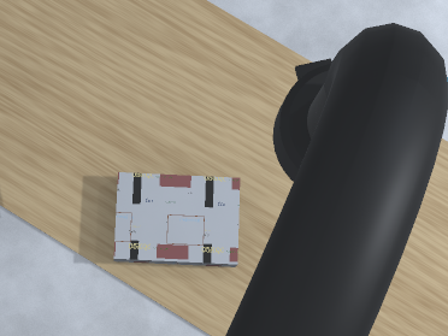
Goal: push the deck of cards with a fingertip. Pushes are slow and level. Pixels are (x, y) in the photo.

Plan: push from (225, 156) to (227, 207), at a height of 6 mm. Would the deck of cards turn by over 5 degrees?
Yes
